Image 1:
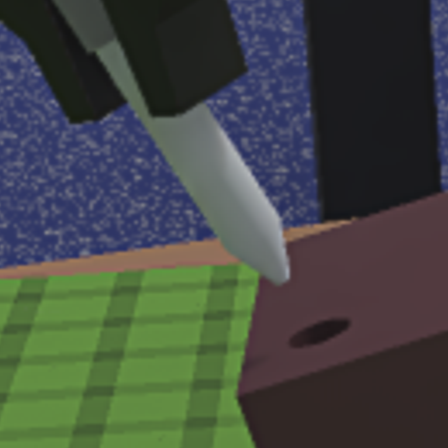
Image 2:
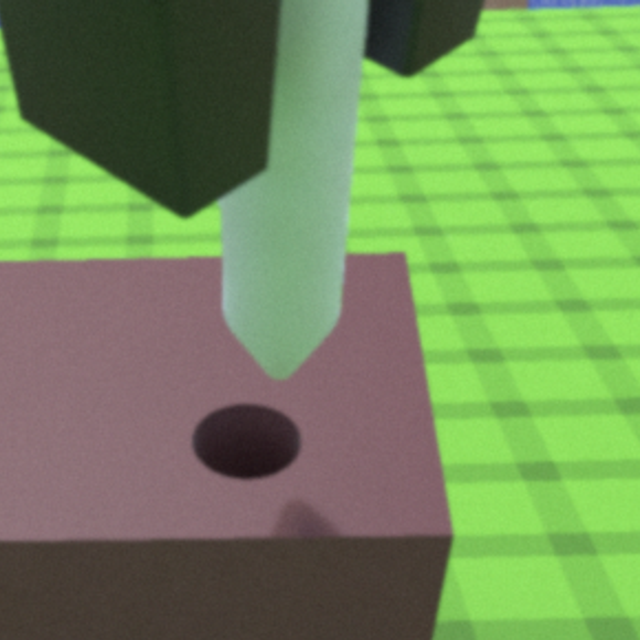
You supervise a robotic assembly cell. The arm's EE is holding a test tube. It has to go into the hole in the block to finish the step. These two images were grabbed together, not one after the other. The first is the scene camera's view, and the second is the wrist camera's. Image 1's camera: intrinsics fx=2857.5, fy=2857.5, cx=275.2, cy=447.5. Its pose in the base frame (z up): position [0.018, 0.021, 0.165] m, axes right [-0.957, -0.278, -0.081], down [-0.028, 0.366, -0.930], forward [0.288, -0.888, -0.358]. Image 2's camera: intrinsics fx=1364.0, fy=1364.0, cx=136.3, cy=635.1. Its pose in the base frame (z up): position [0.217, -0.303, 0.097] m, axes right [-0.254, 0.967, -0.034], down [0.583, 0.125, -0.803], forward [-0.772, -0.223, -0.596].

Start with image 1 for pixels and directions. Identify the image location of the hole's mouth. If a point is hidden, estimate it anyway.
(319, 332)

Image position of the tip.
(283, 281)

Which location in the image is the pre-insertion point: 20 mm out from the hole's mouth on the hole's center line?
(268, 194)

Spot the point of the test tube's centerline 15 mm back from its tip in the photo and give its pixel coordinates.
(221, 185)

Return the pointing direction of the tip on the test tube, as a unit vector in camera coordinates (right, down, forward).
[0.54, 0.81, 0.25]

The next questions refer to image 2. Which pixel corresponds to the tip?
(279, 368)

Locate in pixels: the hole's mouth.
(246, 440)

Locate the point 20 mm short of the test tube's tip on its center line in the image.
(285, 172)

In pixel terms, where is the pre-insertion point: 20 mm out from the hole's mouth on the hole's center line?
(253, 228)

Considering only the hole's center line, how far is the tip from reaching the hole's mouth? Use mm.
8.9 mm

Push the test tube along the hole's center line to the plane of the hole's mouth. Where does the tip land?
(275, 455)

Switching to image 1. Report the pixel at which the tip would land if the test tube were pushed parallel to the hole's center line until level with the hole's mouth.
(306, 342)

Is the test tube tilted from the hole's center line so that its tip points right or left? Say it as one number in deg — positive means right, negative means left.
12.9

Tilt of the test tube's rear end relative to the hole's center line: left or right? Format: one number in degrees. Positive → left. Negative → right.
12.9

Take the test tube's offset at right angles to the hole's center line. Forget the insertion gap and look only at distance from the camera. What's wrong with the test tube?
Too close to the camera.

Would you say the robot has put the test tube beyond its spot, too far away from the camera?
No

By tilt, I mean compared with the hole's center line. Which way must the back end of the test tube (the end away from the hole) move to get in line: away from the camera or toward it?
Toward it

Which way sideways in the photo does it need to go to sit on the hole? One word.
right

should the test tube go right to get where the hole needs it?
yes
